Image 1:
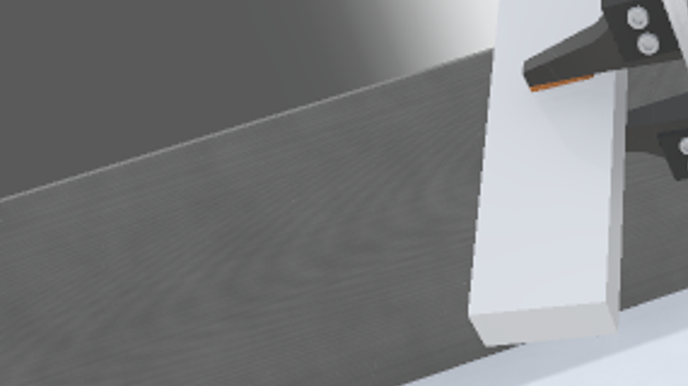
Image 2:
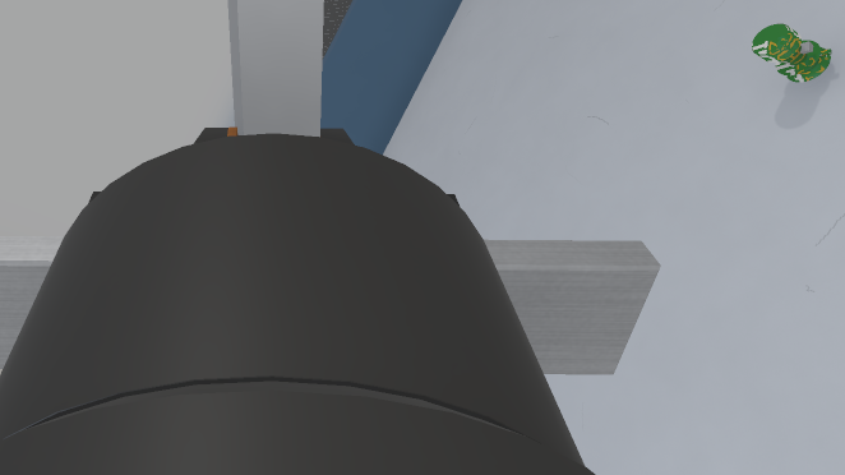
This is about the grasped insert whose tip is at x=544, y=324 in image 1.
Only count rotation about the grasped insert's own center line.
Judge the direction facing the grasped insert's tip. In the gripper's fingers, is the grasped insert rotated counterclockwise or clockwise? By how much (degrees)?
7.2° clockwise

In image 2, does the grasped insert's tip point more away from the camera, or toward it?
away
